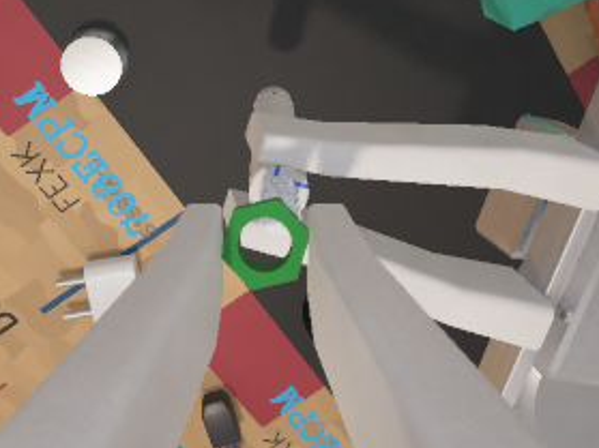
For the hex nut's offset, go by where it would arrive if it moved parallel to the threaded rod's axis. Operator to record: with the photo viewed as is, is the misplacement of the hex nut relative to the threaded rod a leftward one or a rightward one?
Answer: Leftward
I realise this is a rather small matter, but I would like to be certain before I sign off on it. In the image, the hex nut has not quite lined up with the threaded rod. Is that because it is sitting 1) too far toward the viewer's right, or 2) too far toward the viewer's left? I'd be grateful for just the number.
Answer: 2
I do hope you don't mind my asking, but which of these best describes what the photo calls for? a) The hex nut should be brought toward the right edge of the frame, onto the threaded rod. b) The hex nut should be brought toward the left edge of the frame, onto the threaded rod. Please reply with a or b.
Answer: a
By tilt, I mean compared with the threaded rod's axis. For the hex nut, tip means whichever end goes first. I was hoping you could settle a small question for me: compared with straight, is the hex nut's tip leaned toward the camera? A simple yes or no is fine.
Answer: No
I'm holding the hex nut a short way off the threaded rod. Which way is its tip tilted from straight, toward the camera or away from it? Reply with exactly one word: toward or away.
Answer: away
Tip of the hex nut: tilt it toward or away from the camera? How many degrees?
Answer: Toward, 16°
